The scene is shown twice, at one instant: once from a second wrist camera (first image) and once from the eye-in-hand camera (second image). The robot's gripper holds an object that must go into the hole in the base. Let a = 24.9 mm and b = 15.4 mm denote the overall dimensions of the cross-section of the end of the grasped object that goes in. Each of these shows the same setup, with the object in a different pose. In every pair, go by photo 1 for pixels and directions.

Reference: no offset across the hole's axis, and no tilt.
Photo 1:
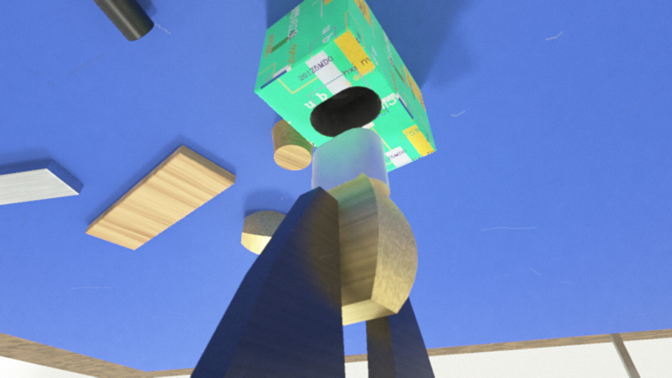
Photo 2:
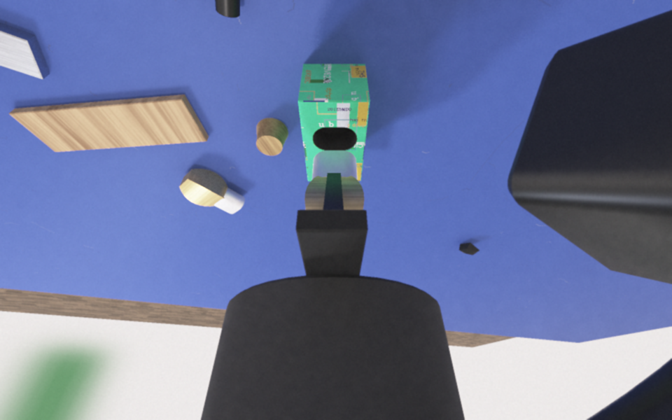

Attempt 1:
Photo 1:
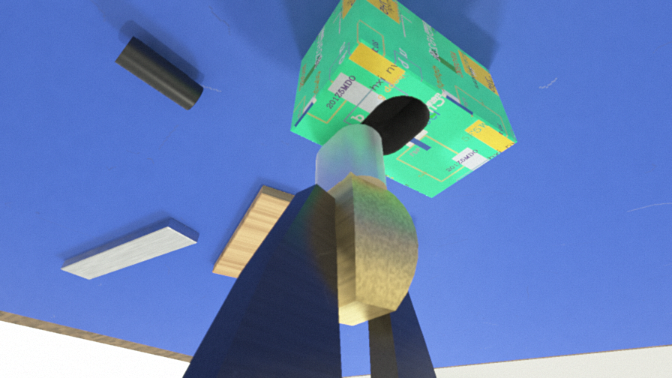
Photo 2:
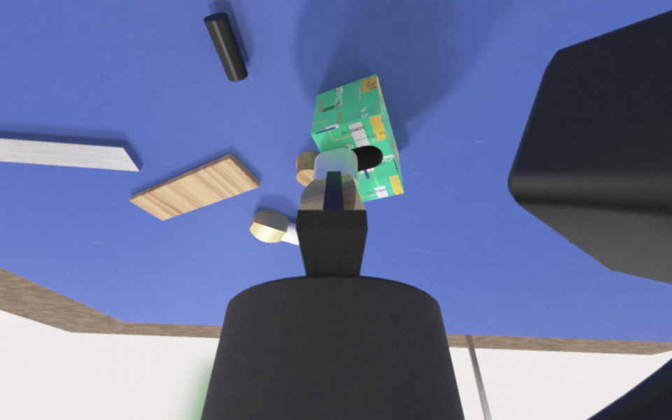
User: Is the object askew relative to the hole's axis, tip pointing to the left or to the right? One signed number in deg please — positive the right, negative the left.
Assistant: -2

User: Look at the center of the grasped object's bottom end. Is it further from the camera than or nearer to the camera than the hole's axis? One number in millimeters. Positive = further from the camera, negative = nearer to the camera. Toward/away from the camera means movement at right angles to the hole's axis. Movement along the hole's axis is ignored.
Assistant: +4.2
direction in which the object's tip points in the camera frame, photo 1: [-0.01, -0.81, 0.59]
